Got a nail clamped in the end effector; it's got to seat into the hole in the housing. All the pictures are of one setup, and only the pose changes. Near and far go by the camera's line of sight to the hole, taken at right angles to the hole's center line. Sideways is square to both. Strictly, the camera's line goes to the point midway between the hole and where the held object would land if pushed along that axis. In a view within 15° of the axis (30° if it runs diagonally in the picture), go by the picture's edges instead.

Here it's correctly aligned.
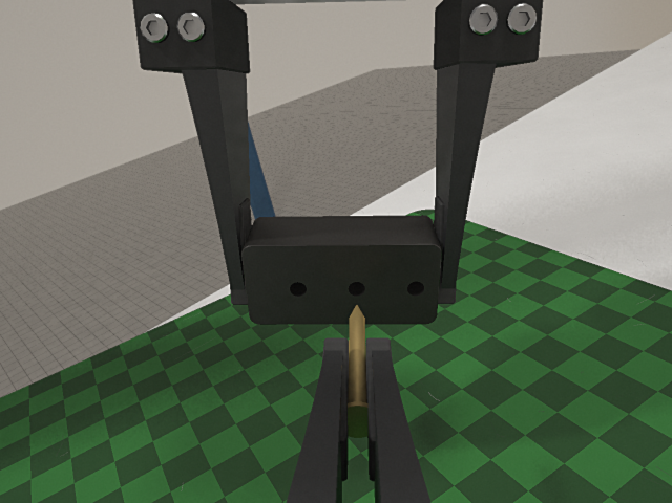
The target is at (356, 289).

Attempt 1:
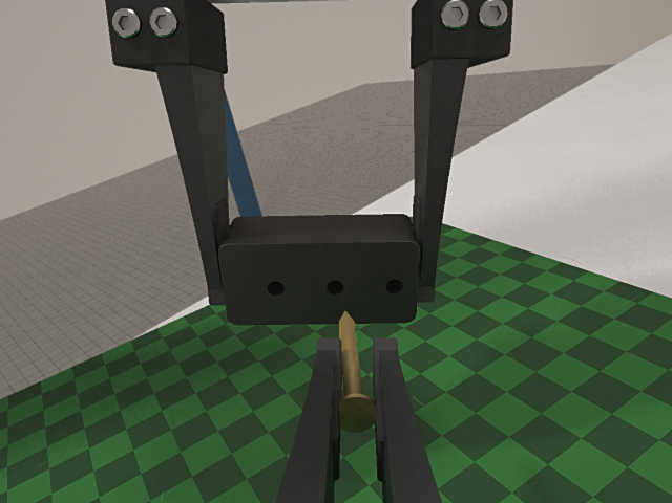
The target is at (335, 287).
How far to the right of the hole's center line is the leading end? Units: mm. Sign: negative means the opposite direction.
3
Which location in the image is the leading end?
(345, 312)
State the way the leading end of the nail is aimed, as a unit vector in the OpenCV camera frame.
[-0.03, -0.39, 0.92]
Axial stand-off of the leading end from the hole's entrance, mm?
7 mm

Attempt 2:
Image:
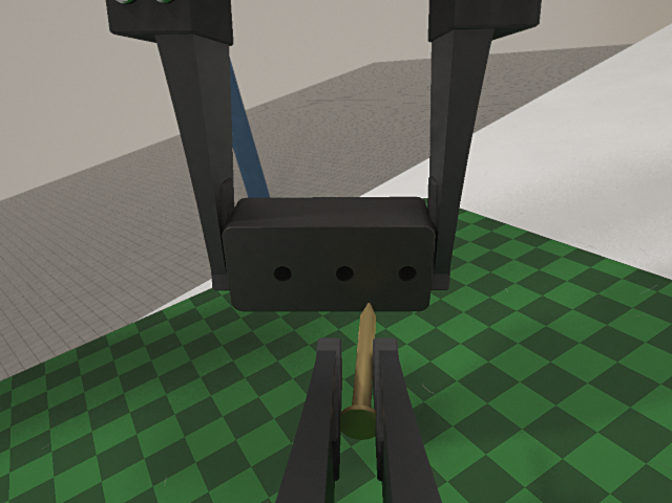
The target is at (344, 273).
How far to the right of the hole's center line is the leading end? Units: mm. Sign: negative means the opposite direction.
6
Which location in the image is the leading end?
(369, 303)
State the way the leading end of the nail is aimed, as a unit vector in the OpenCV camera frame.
[0.10, -0.51, 0.86]
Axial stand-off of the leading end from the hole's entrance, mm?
3 mm

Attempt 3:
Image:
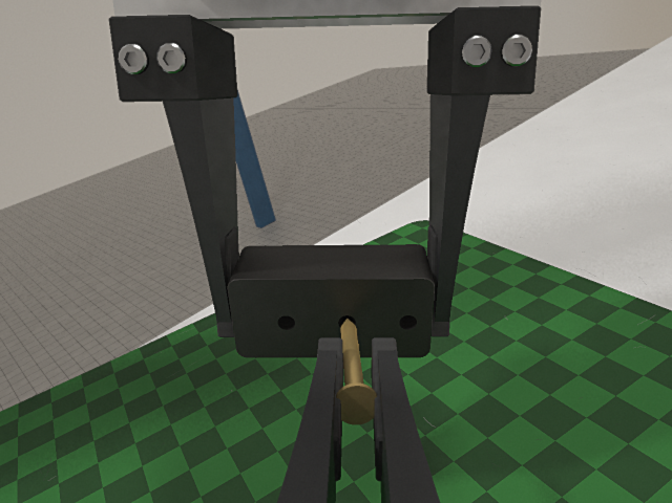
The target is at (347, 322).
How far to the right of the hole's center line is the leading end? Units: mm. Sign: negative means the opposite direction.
0
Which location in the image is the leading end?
(347, 319)
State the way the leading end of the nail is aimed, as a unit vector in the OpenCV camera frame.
[-0.02, -0.29, 0.96]
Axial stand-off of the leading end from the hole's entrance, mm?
0 mm

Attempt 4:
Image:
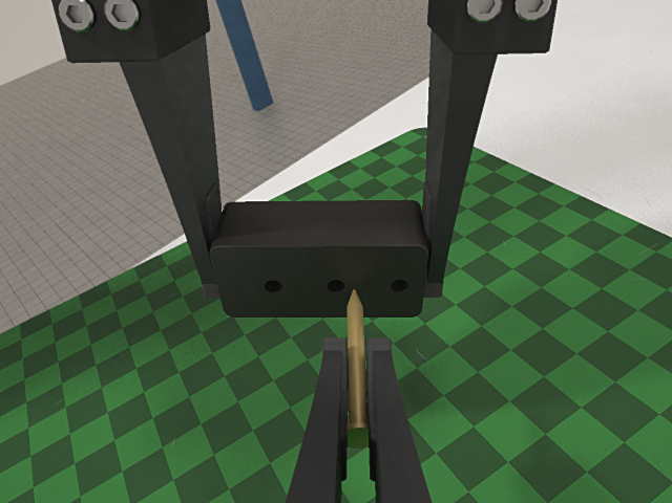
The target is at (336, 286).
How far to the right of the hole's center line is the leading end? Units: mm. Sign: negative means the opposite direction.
5
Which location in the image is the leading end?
(354, 290)
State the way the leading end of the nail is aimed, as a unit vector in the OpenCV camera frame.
[0.00, -0.69, 0.73]
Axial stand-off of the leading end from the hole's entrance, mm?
1 mm

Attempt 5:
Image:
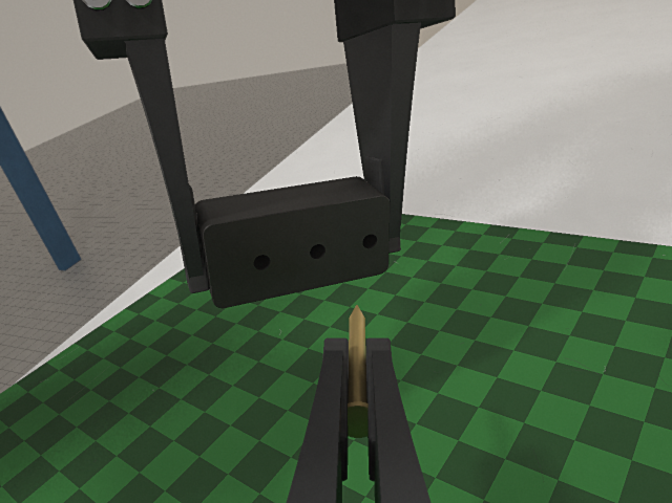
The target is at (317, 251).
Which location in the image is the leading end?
(356, 306)
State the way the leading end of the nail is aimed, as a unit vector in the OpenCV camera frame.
[0.03, -0.47, 0.88]
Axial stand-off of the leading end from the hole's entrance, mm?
19 mm

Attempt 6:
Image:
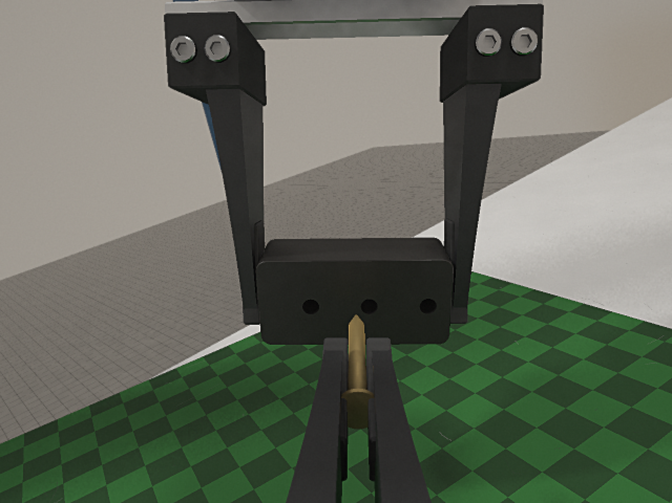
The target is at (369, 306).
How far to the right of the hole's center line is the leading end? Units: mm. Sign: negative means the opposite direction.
-4
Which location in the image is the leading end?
(356, 315)
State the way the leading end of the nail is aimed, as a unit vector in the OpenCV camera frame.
[0.03, -0.34, 0.94]
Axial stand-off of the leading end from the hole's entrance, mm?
7 mm

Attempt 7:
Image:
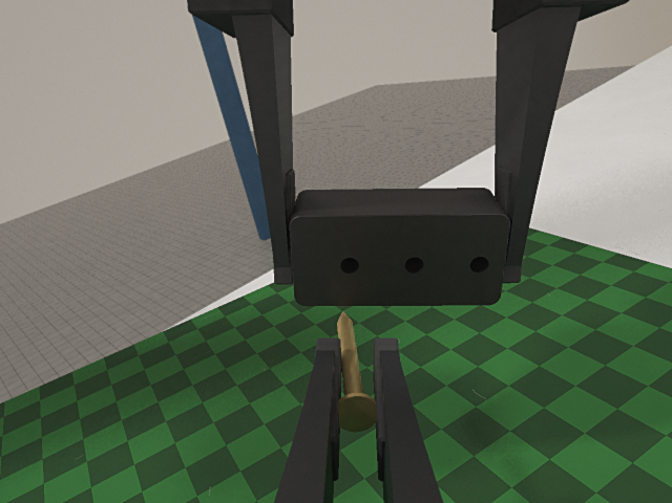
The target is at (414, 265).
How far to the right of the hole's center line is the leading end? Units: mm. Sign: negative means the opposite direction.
-19
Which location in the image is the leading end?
(343, 312)
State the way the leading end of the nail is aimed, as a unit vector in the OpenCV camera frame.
[-0.05, -0.38, 0.92]
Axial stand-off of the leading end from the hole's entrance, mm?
0 mm
